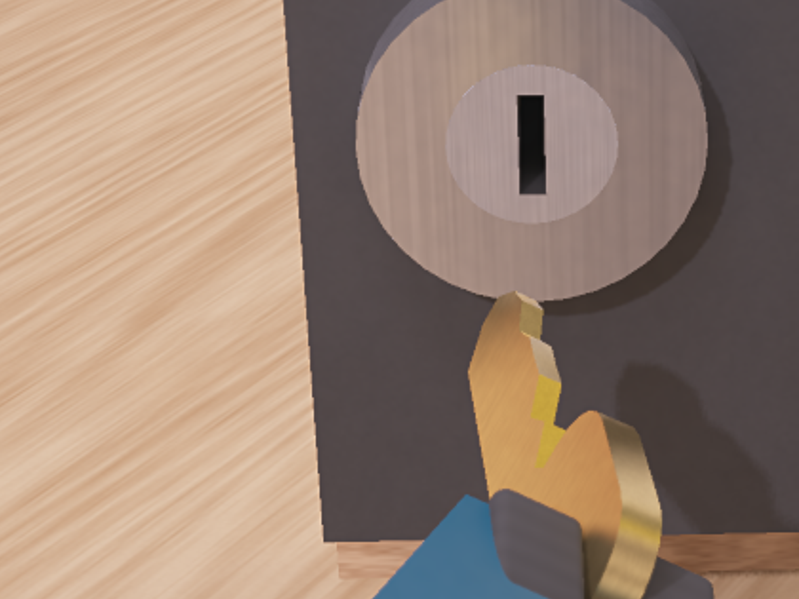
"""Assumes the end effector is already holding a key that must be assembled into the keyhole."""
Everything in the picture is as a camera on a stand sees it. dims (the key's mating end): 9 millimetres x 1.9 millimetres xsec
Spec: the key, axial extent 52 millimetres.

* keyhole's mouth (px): (531, 145)
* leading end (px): (501, 314)
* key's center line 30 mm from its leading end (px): (538, 494)
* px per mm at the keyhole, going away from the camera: 10.6
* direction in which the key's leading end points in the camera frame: [-0.09, -0.42, 0.90]
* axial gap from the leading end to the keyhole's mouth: 20.2 mm
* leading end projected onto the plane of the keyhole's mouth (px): (503, 208)
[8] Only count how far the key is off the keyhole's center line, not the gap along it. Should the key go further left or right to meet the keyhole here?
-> right
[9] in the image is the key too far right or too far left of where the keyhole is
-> too far left
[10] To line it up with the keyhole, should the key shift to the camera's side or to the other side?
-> the camera's side
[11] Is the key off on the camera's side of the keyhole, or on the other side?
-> the other side
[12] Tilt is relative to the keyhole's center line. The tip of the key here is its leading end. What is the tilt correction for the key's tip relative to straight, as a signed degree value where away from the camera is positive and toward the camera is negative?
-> -2°
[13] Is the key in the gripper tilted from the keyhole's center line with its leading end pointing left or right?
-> left
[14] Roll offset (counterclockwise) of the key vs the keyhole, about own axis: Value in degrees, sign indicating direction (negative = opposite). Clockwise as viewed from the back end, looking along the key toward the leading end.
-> -30
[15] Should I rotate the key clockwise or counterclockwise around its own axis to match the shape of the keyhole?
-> counterclockwise
